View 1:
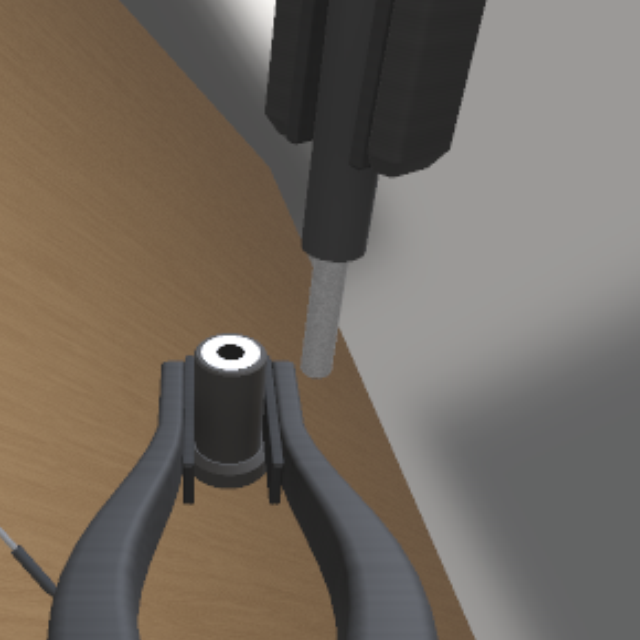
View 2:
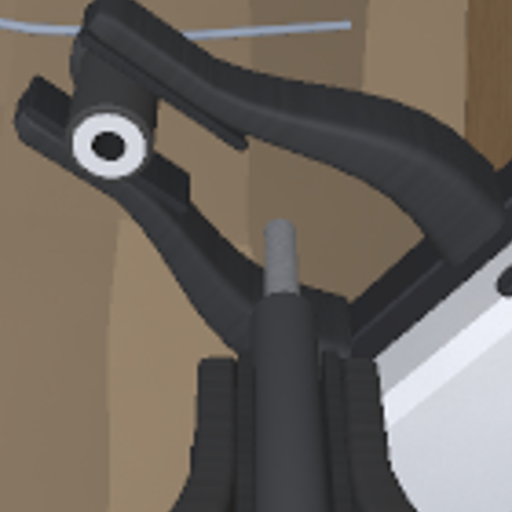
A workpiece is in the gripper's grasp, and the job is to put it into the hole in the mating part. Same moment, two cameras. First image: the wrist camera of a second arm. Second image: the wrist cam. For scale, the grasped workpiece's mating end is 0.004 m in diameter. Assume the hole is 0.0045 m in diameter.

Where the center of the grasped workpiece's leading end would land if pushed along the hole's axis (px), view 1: [307, 437]
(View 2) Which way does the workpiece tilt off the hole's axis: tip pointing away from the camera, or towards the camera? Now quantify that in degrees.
Away, 1°
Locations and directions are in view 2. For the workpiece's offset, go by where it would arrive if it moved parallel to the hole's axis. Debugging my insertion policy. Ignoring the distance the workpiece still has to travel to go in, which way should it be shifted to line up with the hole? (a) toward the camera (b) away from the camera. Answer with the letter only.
a
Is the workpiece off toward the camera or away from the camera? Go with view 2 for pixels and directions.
away from the camera
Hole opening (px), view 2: [108, 146]
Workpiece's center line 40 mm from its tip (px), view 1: [362, 45]
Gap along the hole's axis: 11 mm
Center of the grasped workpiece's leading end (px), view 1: [315, 372]
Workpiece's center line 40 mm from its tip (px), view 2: [288, 449]
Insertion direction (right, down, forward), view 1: [0.00, 0.80, 0.60]
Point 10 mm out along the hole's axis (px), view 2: [102, 189]
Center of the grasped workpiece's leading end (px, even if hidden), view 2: [279, 229]
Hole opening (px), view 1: [230, 352]
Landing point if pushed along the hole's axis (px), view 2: [278, 179]
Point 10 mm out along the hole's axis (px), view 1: [232, 298]
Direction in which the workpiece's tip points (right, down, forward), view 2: [0.01, -0.67, 0.74]
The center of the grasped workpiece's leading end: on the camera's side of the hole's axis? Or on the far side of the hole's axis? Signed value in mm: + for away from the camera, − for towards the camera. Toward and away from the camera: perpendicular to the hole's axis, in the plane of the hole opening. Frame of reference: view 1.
-19
